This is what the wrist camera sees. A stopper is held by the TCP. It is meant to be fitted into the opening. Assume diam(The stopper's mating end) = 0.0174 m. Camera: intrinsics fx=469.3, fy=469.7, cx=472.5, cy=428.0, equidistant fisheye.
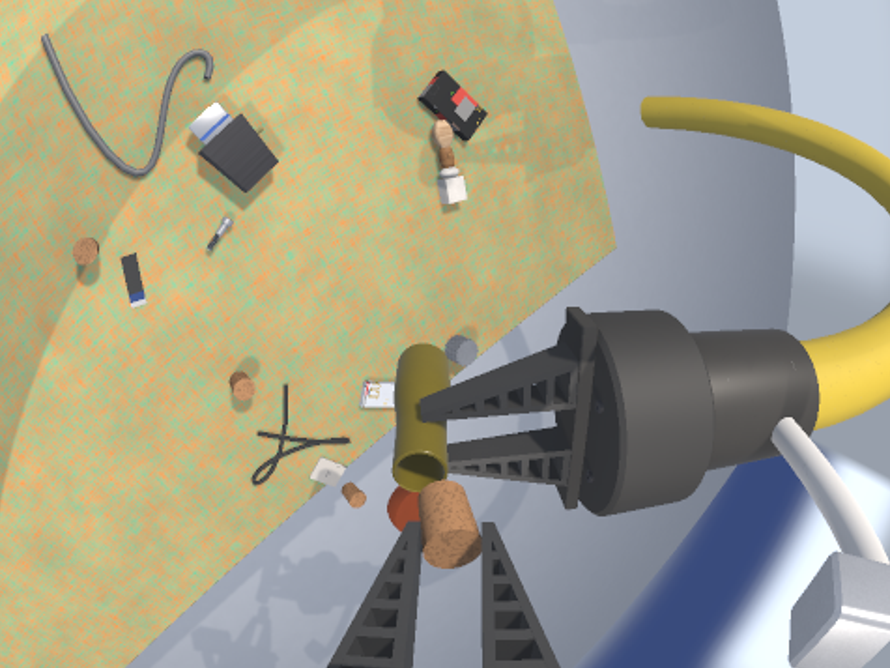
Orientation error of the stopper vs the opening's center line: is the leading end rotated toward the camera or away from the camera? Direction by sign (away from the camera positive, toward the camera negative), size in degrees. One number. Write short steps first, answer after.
If it were straight, the stopper would be seen about 45° from end-on
It's seen about 45° from end-on
Its rear end leans 45 - 45 = 0°
=> 0
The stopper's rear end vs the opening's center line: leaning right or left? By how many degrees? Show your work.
Leading end at (441, 498)
20 mm back along its center line: (451, 543)
If it were straight, that would be at (443, 544)
The difference has a component of 8.5 px right
At about 3.28 px/mm, that's 8.5 / 3.28 = 2.6 mm
Its rear end leans asin(2.6 / 20) = 7° that way, so its leading end points left
=> 7 deg right
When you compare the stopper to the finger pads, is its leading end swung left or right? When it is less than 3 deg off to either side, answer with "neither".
Left
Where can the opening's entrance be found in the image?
(420, 473)
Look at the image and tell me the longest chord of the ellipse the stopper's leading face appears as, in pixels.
48
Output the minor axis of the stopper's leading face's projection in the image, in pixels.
34
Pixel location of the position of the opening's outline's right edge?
(444, 473)
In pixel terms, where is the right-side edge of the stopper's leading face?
(465, 496)
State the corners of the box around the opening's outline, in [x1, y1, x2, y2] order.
[395, 453, 444, 490]
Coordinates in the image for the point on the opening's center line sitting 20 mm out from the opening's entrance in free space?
(419, 513)
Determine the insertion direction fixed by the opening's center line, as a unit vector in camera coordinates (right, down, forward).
[-0.07, -0.59, 0.80]
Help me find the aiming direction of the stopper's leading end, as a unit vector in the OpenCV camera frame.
[-0.20, -0.57, 0.79]
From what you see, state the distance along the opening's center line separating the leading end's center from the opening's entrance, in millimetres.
13.4
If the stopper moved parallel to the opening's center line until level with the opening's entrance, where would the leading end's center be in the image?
(441, 472)
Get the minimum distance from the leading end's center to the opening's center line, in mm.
7.5
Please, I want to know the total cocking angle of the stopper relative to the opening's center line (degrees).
7
